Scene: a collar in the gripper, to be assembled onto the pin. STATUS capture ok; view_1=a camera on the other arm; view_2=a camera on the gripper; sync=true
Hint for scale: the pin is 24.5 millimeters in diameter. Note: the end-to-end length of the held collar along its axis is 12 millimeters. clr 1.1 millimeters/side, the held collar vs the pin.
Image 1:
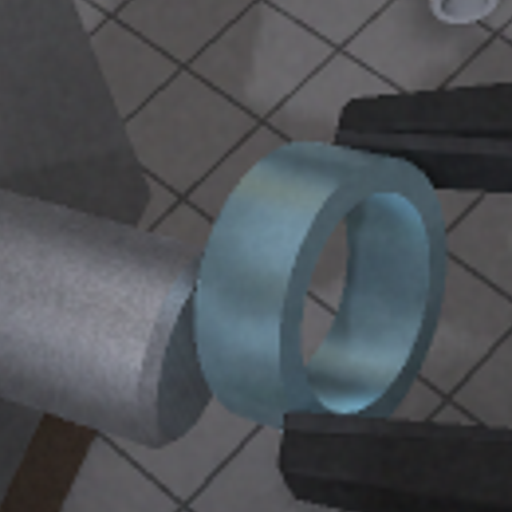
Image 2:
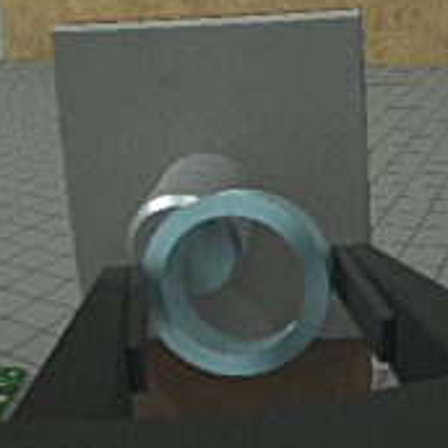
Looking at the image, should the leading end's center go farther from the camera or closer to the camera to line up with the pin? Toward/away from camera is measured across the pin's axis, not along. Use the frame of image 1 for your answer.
closer
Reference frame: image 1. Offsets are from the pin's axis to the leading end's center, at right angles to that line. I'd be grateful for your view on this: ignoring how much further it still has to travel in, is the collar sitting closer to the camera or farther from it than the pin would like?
farther
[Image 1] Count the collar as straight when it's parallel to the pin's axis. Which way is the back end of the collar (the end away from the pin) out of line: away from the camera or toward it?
Toward it
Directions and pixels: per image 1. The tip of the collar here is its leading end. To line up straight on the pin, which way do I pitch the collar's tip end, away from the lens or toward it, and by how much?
Toward the lens, 17°
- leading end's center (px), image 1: [284, 281]
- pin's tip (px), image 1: [197, 354]
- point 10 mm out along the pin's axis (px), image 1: [275, 378]
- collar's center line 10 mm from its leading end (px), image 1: [352, 298]
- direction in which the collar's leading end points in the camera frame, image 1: [-0.85, -0.27, 0.45]
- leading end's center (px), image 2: [246, 275]
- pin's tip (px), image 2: [182, 252]
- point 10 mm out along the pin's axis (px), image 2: [172, 272]
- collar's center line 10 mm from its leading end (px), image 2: [234, 284]
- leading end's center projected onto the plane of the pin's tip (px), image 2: [249, 264]
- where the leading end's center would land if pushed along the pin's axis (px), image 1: [246, 270]
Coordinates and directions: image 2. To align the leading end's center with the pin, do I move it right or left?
left
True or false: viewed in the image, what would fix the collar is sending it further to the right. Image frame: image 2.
False
